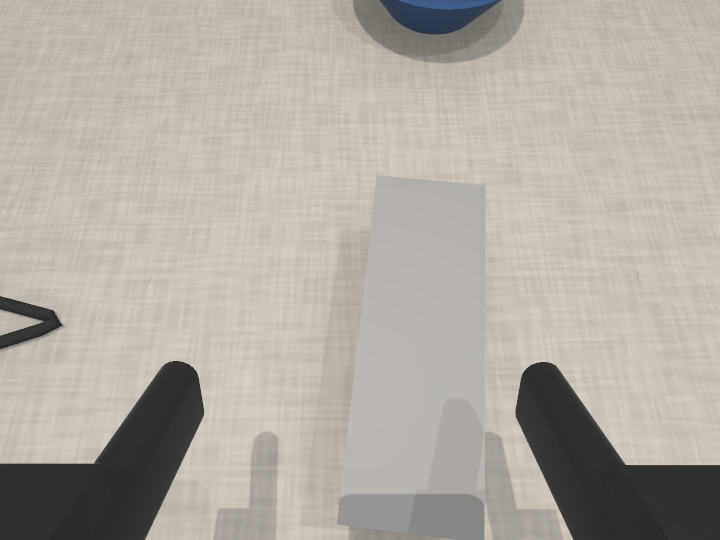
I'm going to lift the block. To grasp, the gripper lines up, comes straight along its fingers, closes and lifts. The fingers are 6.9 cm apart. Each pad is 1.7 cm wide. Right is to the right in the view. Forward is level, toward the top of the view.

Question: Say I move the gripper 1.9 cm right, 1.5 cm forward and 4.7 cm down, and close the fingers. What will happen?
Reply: It's held firmly, and lifts cleanly.

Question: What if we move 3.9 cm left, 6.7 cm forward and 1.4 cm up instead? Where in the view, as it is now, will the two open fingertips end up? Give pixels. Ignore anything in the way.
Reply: (66, 107) and (343, 107)

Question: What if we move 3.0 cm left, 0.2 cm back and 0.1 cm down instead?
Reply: (70, 398) and (381, 399)

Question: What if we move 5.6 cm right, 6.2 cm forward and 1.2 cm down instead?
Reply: (431, 181) and (661, 181)
